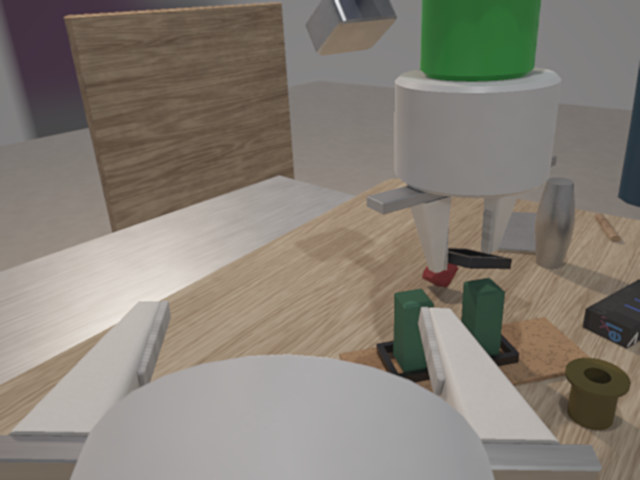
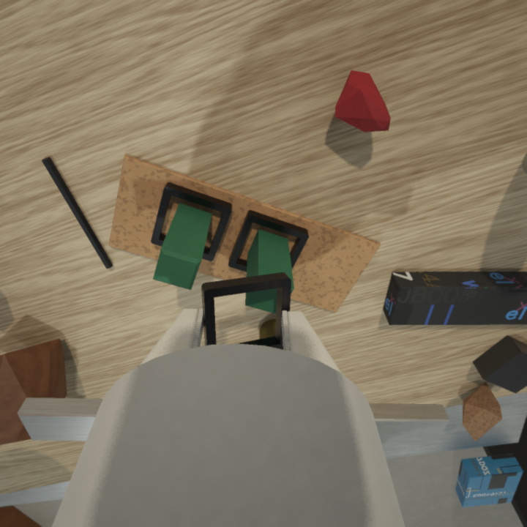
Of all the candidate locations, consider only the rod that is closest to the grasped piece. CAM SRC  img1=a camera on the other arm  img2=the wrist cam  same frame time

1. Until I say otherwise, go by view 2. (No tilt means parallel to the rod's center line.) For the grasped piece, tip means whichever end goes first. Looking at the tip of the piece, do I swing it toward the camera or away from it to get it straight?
Toward
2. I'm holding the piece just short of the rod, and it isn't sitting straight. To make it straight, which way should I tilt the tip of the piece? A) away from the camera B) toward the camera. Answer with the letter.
B
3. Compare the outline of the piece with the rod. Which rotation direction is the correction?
Clockwise
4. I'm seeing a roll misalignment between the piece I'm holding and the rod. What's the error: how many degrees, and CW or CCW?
18° CCW
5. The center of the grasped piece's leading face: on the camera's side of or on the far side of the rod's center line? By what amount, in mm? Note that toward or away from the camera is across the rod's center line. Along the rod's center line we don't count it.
Camera's side, 5 mm
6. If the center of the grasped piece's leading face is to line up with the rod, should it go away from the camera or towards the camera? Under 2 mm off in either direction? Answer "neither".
Away
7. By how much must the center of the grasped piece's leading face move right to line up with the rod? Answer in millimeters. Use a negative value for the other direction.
11
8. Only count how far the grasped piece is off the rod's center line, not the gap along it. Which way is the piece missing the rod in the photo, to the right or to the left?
It's missing it to the left.
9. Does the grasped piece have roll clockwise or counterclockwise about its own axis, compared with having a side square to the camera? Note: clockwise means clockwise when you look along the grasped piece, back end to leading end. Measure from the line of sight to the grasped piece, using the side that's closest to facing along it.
Clockwise
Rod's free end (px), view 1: (484, 284)
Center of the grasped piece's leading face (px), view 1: (466, 263)
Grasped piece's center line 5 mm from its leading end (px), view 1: (468, 254)
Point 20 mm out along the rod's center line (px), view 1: (486, 254)
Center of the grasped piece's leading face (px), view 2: (245, 314)
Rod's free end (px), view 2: (269, 299)
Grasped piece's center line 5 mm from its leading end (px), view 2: (248, 320)
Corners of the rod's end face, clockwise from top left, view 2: (260, 282), (290, 291), (278, 314), (248, 306)
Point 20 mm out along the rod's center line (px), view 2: (270, 330)
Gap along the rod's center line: 16 mm
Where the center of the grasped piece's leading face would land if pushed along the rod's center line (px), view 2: (246, 290)
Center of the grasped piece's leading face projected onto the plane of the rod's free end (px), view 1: (465, 287)
